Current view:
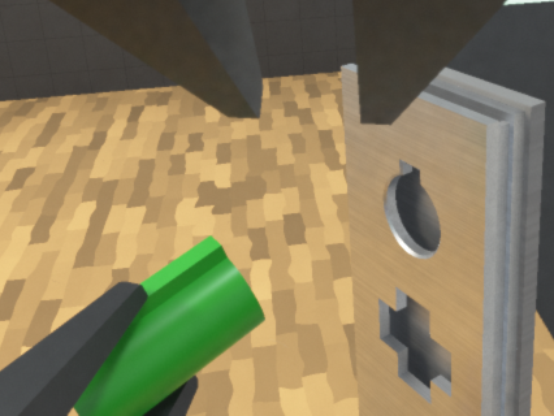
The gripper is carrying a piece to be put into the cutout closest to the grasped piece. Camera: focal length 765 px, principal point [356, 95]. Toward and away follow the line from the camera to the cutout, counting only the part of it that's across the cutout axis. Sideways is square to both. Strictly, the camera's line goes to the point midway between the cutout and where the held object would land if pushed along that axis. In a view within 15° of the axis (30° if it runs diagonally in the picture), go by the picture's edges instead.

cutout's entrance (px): [410, 216]
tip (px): [238, 283]
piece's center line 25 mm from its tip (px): [174, 330]
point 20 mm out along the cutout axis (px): [369, 233]
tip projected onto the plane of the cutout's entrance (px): [410, 212]
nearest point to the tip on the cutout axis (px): [238, 288]
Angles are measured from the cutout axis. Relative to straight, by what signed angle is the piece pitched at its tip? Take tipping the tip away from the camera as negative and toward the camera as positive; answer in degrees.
+10°
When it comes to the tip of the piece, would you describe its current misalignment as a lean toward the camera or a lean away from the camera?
Toward
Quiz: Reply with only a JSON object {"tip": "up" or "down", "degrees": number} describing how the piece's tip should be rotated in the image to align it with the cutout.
{"tip": "down", "degrees": 14}
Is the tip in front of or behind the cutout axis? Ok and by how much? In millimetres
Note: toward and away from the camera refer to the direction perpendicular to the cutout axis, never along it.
1.0 mm in front
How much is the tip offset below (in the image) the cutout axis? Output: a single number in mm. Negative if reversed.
-1.5
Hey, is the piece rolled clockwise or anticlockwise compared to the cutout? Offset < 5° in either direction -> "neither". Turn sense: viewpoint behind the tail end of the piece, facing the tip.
neither
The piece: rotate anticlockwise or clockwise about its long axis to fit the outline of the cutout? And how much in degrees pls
0°
